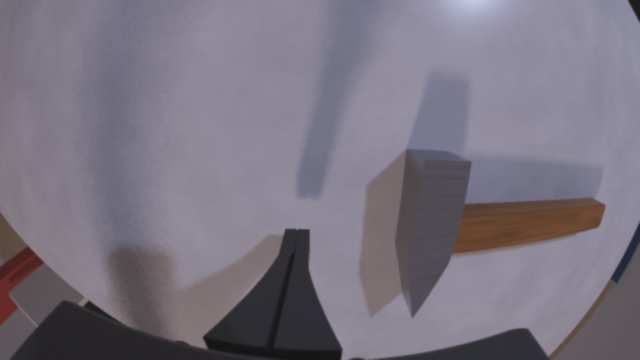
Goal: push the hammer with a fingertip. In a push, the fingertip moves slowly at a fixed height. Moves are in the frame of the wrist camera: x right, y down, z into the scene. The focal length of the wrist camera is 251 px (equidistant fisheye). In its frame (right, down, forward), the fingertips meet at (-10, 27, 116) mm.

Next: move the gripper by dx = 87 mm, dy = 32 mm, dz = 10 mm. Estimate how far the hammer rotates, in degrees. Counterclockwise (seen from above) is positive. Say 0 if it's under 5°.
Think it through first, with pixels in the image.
The push goes from (297, 237) to (450, 281).
In the image, it goes mostly right.
The center of mass is at (444, 226).
The push's line passes below the center of mass.
Pushing right, below the center of mass, turns it counterclockwise.
Answer: 34

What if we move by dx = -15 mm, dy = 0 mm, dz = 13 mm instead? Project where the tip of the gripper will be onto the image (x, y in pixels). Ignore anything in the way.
(272, 231)

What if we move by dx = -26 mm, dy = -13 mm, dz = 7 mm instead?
(247, 208)

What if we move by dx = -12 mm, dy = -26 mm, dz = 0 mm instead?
(271, 183)

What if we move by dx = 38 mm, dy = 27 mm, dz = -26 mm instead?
(388, 313)
